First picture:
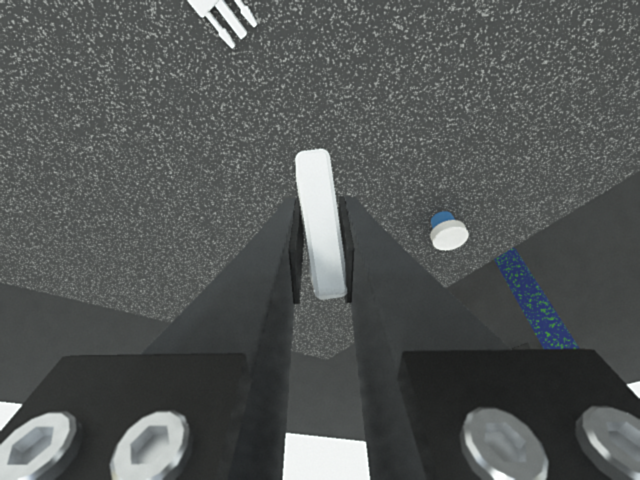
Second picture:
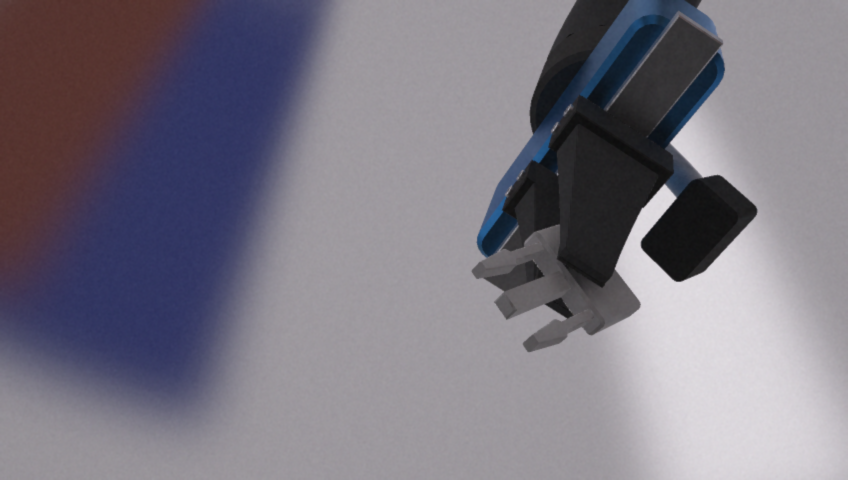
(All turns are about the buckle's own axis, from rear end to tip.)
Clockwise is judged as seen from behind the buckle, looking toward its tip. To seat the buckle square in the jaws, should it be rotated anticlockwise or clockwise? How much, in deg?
clockwise, 6.9 deg
